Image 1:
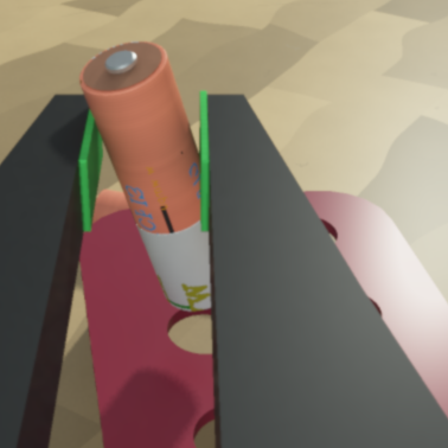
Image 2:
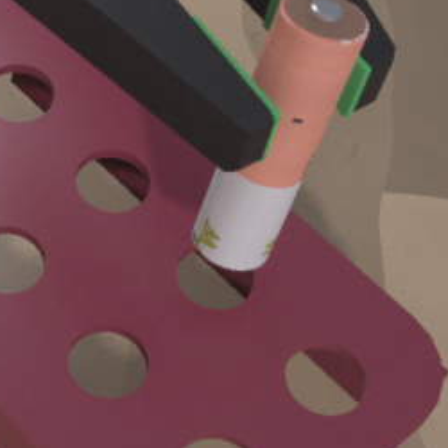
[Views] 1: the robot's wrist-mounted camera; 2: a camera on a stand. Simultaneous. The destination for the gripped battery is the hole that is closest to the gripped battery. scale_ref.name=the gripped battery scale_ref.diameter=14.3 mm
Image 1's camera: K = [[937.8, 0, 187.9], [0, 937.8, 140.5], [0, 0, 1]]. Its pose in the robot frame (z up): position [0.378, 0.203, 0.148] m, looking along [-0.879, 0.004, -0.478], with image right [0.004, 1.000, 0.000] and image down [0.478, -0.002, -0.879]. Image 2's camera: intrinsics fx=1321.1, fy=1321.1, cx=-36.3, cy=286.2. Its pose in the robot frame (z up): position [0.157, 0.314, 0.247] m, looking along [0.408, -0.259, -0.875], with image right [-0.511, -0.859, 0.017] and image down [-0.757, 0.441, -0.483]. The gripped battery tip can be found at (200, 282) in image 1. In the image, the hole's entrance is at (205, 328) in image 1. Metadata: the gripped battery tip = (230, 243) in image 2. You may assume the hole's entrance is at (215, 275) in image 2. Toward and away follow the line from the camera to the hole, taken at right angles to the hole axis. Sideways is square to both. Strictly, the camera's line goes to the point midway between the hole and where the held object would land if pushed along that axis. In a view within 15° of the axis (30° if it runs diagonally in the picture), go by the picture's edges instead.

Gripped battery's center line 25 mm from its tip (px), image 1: (165, 184)
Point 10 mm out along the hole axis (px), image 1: (205, 286)
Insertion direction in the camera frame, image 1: [0.00, 0.88, 0.48]
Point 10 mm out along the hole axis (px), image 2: (225, 248)
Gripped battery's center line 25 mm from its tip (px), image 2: (273, 138)
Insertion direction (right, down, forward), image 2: [-0.02, 0.48, 0.88]
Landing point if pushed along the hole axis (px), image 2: (218, 273)
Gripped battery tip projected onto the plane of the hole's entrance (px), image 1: (200, 328)
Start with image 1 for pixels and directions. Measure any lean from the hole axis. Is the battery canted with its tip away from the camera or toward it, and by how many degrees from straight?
Tip away from the camera, 10°
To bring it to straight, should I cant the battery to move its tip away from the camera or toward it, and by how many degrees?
Tip toward the camera, 10°
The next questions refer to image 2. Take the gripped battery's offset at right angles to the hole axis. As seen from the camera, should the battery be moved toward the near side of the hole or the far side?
near
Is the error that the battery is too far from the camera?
Yes
